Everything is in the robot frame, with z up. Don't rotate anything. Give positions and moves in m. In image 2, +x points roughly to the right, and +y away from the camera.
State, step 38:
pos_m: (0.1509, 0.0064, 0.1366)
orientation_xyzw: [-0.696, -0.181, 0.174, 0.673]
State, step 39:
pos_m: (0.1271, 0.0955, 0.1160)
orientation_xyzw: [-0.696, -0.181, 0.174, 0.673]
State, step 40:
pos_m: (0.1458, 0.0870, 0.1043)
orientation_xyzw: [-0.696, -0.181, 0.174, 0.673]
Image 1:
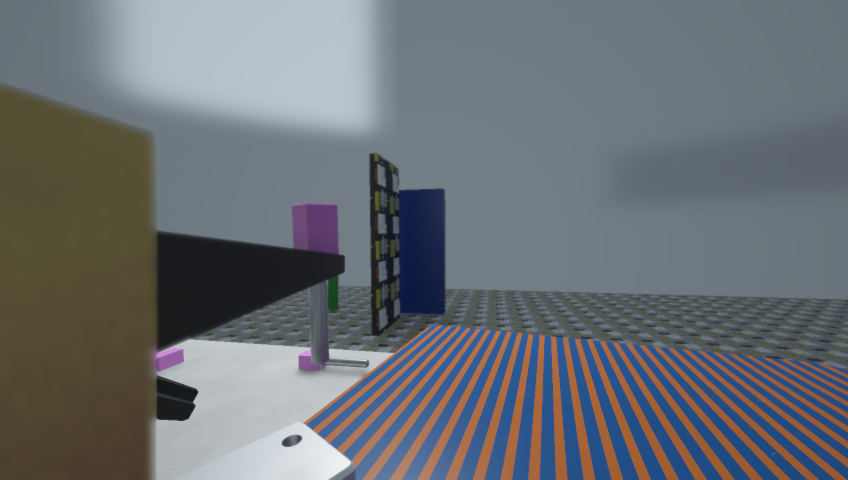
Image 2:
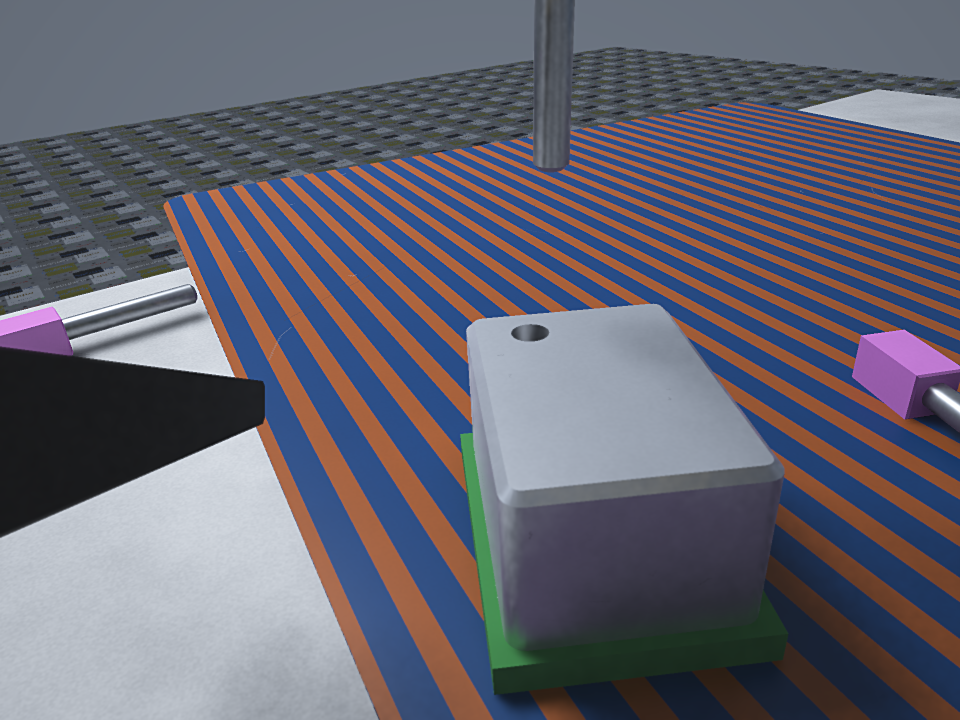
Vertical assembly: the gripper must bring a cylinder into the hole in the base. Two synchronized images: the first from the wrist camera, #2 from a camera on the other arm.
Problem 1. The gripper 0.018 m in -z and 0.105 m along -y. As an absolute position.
(0.1458, -0.0180, 0.0863)
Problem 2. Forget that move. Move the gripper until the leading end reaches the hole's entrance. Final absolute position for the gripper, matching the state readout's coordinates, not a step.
(0.1399, 0.0779, 0.0752)
